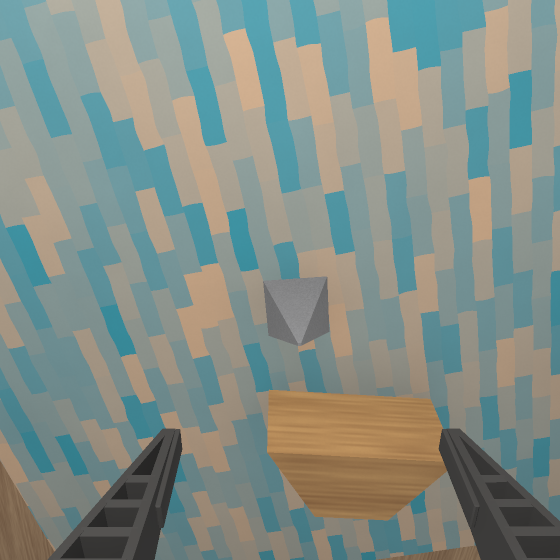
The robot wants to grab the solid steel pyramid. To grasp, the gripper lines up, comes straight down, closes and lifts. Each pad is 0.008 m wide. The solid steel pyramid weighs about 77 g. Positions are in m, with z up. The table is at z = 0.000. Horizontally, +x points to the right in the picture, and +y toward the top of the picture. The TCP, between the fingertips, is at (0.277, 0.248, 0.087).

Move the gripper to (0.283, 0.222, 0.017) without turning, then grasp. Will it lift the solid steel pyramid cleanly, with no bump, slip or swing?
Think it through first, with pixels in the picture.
Open fingertips: (225, 374) and (400, 374)
Their height above the table: 0.017 m
Way in: clear.
Between the pads: nothing. They close 0.014 m to the side of it.
Answer: No.

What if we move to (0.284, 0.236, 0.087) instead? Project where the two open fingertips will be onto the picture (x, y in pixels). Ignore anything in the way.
(207, 468) and (457, 468)
